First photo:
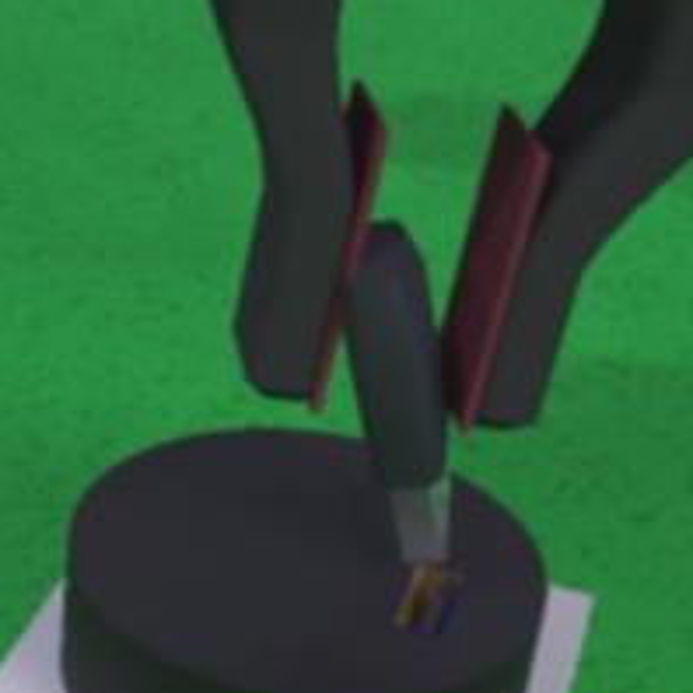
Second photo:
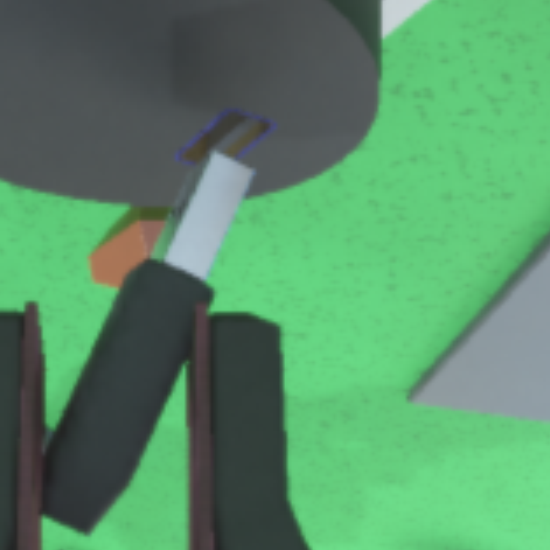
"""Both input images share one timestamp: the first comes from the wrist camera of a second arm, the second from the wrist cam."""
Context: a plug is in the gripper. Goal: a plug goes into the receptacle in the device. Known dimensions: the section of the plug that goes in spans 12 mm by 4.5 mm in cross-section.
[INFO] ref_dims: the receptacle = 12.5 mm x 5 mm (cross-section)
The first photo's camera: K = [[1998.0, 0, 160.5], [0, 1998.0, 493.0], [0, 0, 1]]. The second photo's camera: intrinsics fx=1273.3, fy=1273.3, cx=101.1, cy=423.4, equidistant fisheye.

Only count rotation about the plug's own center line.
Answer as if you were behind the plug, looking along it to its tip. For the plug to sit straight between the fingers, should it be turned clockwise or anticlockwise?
Anticlockwise
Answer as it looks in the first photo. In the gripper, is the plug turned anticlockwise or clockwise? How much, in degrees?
9° clockwise
